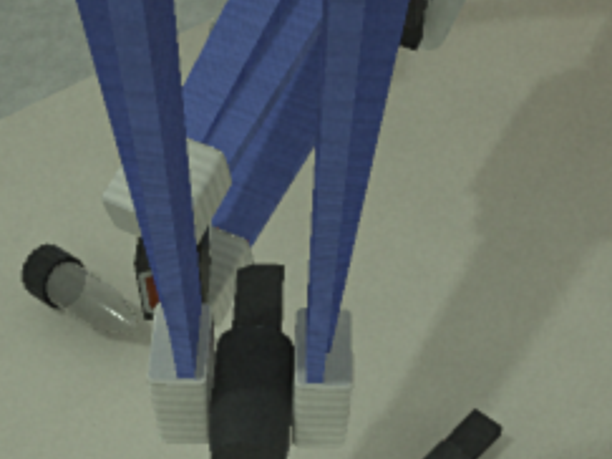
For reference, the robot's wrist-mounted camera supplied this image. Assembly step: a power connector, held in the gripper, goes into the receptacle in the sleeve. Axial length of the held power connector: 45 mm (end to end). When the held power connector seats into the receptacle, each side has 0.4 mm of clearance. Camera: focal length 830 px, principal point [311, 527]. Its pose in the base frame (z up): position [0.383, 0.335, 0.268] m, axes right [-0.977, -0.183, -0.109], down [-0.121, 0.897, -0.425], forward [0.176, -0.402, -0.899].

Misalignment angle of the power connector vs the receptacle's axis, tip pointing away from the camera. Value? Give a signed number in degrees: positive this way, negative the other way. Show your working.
If it were straight, the power connector would be seen about 45° from end-on
It's seen about 45° from end-on
Its back end leans 45 - 45 = 0°
Answer: 0

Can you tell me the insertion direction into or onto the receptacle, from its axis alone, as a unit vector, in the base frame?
[0.18, -0.98, -0.06]

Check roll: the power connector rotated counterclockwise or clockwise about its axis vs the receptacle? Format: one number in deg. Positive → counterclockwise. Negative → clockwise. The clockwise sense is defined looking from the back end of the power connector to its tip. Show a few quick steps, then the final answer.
Across its tip, its midline runs from [237, 283] to [283, 286]
Matched to the receptacle, that would run from [237, 283] to [283, 286]
So it's rolled about 0°
Answer: 0

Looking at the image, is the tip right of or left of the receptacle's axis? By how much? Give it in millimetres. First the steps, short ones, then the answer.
Tip at [260, 285], receptacle at [171, 294]
Gap along the axis ≈ 1.8 mm
Pushed straight in, it lands at [261, 278]
Its miss has a component of 88.4 px right
Scale that way ≈ 4.77 px/mm
Offset = 88.4 / 4.77 = 18.5 mm
Answer: Right, 18.5 mm

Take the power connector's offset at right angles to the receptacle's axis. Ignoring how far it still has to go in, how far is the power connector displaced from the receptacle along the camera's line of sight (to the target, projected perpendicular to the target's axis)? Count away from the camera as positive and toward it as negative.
-7.7 mm

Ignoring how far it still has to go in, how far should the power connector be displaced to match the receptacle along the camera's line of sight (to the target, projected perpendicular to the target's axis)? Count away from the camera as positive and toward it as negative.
+7.7 mm

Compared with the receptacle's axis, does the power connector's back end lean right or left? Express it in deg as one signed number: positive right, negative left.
-1

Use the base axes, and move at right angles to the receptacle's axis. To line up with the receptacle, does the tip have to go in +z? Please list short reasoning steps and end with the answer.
Move right ≈ -18.5 mm, along [-0.95, -0.16, -0.27]
Move away from the camera ≈ 7.7 mm, along [0.25, 0.11, -0.96]
z: -18.5 × -0.27 + 7.7 × -0.96 = -2.4 mm
Answer: No

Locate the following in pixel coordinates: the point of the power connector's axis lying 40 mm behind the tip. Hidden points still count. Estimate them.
[249, 443]

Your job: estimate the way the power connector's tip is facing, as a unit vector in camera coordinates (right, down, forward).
[0.02, -0.87, 0.49]

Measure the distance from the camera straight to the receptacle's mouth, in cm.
18.7 cm
